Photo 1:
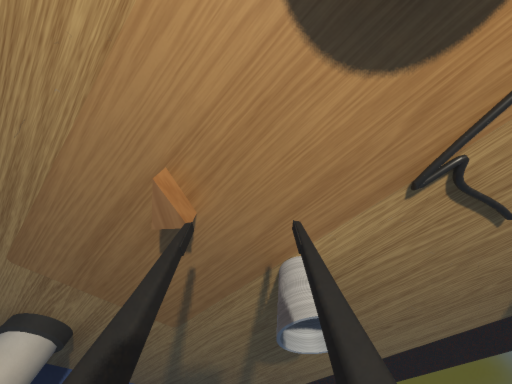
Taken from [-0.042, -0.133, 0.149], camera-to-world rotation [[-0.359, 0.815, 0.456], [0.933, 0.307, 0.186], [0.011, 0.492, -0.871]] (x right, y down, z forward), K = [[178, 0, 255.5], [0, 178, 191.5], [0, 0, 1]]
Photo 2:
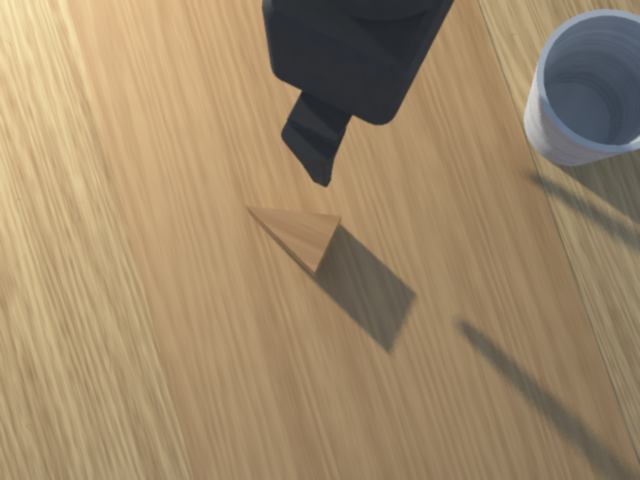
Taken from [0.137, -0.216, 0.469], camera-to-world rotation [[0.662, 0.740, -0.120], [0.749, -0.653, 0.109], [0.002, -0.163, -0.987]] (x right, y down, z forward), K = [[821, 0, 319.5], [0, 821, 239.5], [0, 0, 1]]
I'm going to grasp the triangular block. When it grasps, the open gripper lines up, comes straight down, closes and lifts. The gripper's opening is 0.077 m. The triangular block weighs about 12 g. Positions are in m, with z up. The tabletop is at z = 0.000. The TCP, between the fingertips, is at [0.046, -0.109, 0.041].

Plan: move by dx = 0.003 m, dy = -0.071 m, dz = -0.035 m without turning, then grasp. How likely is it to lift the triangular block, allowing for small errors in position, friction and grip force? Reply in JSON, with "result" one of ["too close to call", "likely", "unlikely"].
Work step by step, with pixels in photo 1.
Open fingertips: [123, 180] and [211, 179]
Their height above the table: 0.006 m
Way in: clear.
The fingers overlap it by 0.018 m from their tips.
Width at the pads: 0.009 m
Once gripped, the pads press on it about 20° from head-on.
Weight: about 12 g
Center of mass: [170, 206], 0.024 m horizontally from the middle of where it's gripped
The pads can hold that.
Answer: {"result": "likely"}
